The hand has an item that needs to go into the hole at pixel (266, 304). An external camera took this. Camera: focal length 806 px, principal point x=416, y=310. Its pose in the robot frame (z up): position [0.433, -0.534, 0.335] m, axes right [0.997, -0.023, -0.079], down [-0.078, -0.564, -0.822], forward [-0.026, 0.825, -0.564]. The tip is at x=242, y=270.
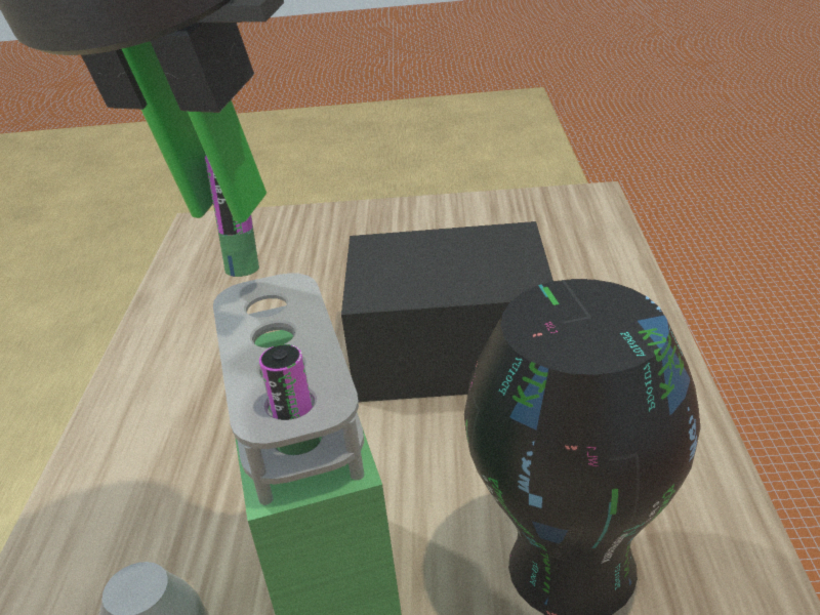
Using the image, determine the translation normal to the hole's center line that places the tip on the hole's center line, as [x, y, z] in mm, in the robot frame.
[10.3, -14.4, 0.0]
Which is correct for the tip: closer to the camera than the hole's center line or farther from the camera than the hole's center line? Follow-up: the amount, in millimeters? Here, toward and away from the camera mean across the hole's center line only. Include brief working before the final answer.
Tip at x=242, y=270, hole at x=266, y=304
Gap along the axis ≈ 8.9 mm
Pushed straight in, it lands at x=246, y=287
Its miss has a component of 20.7 px farther from the camera
Scale that way ≈ 1.25 px/mm
Offset = 20.7 / 1.25 = 16.6 mm
Answer: 16.6 mm farther
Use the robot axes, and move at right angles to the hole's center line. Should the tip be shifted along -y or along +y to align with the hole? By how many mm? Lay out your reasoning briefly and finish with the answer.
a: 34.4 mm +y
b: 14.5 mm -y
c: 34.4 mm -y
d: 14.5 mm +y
Move right ≈ 6.3 mm, along [0.97, 0.26, 0.00]
Move farther from the camera ≈ -16.6 mm, along [-0.26, 0.97, 0.00]
y: 6.3 × 0.26 + -16.6 × 0.97 = -14.5 mm
Answer: b
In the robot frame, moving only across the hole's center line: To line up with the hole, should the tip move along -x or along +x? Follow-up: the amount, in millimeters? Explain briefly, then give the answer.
Move right ≈ 6.3 mm, along [0.97, 0.26, 0.00]
Move farther from the camera ≈ -16.6 mm, along [-0.26, 0.97, 0.00]
x: 6.3 × 0.97 + -16.6 × -0.26 = 10.4 mm
Answer: 10.4 mm +x
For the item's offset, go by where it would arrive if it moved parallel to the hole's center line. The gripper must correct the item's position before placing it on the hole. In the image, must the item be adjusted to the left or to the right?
To the right
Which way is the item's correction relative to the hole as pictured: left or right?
Right
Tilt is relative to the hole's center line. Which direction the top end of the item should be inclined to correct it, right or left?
It should be inclined to the left.
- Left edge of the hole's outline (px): x=245, y=309
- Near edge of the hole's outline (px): x=268, y=315
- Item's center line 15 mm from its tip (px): x=236, y=237
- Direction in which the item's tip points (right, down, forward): [0.05, 0.88, 0.47]
